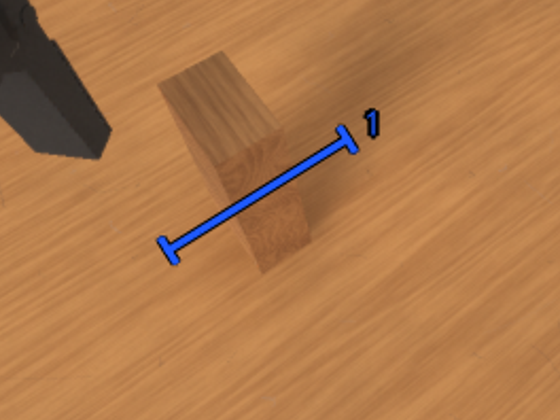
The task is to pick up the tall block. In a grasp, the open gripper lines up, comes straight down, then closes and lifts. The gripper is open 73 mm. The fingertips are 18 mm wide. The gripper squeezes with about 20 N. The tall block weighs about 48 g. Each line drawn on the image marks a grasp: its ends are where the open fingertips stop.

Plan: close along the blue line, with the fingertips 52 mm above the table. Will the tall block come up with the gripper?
Yes
